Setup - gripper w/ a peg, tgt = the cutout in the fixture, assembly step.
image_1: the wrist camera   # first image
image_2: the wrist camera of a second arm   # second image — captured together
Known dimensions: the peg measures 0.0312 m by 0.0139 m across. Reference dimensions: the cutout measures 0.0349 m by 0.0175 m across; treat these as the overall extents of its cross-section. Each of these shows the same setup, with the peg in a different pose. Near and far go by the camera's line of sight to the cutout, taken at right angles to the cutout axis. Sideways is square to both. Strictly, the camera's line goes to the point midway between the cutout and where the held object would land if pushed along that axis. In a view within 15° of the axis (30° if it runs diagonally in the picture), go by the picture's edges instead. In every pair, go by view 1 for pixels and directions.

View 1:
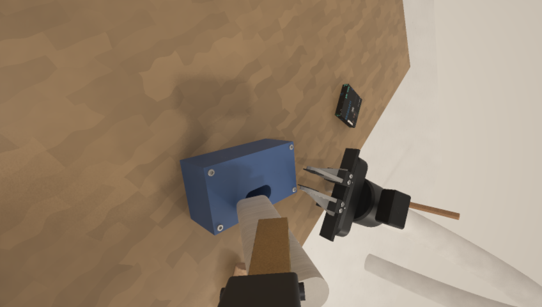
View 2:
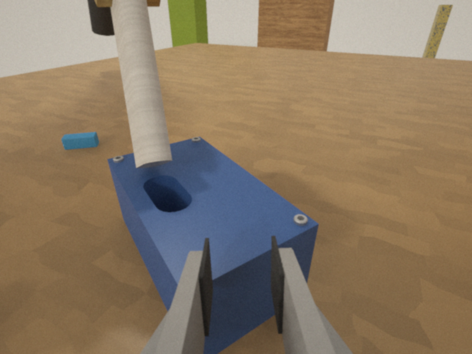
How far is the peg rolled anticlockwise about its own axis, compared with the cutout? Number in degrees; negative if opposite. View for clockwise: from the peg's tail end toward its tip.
0
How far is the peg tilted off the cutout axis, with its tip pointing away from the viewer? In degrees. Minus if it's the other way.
31
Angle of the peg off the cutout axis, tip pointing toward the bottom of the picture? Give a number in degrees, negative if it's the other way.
-11
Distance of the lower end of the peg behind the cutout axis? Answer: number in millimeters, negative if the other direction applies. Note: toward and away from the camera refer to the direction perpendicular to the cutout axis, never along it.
-11.7
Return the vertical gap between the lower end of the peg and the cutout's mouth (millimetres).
8.9

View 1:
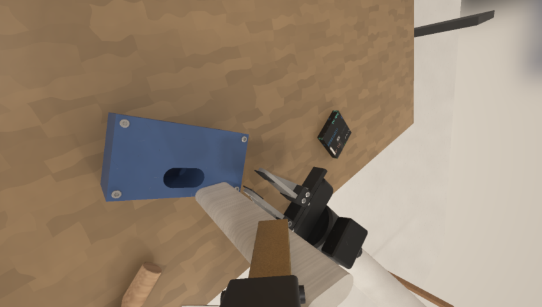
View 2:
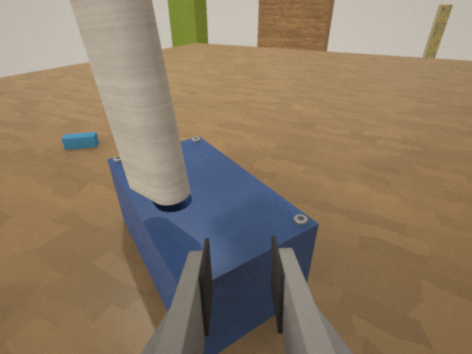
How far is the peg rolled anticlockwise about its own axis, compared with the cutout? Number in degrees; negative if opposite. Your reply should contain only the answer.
16
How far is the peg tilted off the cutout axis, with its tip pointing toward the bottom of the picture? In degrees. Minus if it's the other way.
-2
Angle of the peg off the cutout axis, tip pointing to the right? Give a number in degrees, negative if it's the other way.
5
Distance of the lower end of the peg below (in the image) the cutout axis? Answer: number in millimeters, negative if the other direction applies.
12.8
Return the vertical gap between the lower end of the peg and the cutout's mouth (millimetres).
16.8

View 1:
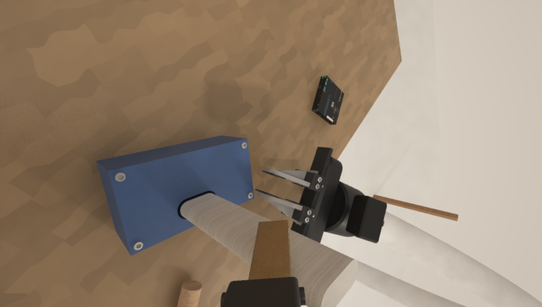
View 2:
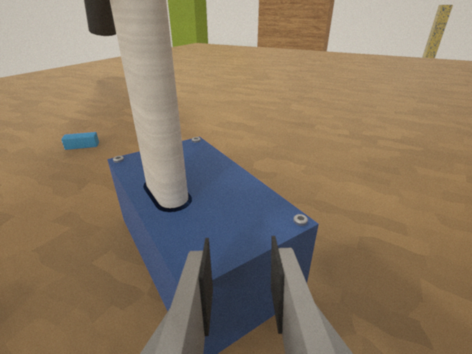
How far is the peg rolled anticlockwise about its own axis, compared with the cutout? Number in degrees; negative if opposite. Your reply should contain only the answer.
0
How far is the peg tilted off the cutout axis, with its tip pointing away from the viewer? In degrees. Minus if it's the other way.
0
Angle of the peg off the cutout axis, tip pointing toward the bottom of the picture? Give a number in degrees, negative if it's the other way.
0
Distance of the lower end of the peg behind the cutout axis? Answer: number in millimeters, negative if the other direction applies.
0.0
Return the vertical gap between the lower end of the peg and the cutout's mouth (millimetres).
1.1

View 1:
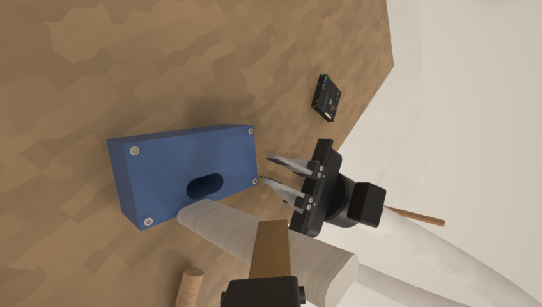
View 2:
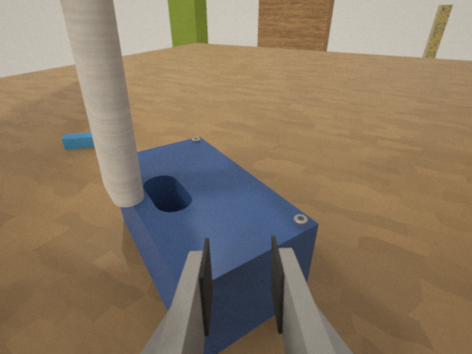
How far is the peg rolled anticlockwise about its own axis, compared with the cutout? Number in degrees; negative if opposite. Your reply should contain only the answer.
2
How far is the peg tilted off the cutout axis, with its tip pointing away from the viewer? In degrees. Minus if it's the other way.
1
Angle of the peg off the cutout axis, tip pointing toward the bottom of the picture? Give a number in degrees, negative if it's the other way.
2
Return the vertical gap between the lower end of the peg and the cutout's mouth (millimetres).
0.8

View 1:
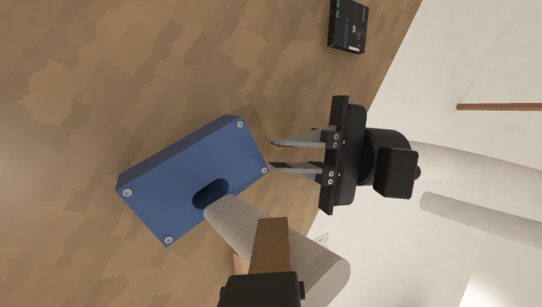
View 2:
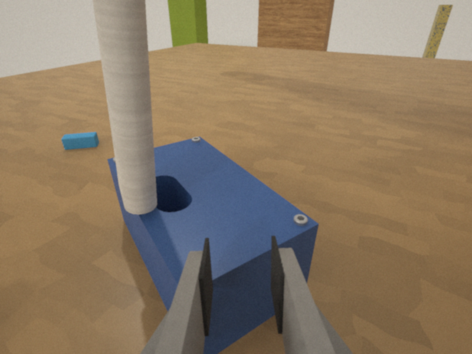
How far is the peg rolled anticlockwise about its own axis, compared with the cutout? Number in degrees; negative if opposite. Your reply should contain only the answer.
-7
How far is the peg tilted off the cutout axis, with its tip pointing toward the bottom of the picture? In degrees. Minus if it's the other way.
6
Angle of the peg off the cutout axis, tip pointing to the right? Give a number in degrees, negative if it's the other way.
-1
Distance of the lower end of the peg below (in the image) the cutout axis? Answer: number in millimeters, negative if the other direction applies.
12.4
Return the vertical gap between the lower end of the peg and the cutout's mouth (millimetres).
4.5

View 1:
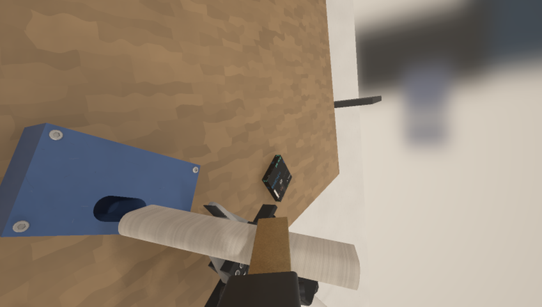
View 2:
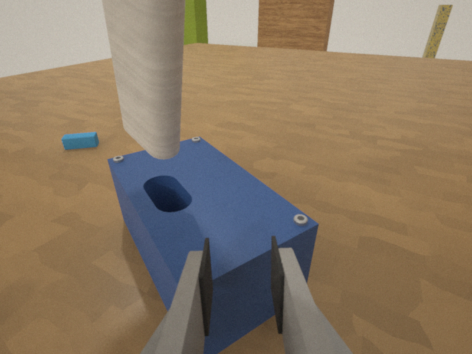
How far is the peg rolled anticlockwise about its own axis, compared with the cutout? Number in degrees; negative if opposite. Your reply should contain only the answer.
15
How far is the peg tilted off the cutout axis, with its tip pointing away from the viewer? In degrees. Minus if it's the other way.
-22
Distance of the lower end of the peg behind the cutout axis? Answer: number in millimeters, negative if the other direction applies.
-2.0
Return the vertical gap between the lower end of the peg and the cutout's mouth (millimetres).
29.8
